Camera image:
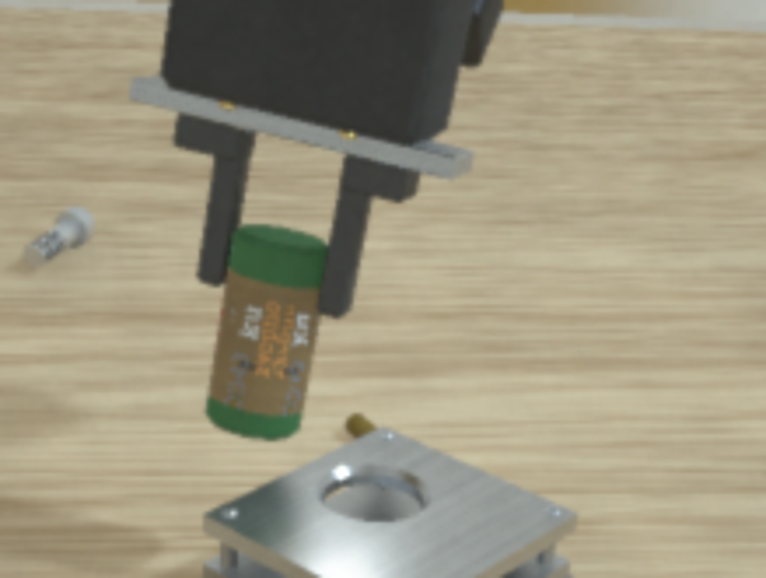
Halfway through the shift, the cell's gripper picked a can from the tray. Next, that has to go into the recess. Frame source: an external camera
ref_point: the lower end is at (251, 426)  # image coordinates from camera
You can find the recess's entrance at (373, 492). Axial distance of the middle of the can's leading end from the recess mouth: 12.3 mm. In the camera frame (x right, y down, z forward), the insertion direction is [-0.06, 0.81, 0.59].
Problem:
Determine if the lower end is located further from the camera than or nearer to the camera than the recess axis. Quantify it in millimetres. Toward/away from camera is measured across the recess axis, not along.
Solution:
14 mm further
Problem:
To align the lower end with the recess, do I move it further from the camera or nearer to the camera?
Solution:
nearer
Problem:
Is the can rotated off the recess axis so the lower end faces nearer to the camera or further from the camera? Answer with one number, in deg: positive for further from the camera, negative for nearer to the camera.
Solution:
-10
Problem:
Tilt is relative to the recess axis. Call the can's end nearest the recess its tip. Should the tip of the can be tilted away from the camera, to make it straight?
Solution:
Yes
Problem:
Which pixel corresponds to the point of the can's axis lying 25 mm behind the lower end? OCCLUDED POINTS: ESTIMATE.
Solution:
(265, 344)
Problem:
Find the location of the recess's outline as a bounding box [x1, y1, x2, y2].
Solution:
[322, 468, 424, 518]
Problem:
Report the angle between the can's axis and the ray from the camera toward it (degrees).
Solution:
73
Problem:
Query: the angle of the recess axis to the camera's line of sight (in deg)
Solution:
61
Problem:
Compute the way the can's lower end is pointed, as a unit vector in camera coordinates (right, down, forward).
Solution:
[-0.20, 0.89, 0.42]
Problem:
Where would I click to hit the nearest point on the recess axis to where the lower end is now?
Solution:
(376, 455)
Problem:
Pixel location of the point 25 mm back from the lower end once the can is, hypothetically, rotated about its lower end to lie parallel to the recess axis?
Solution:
(253, 348)
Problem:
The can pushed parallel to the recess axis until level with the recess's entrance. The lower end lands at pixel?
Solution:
(250, 463)
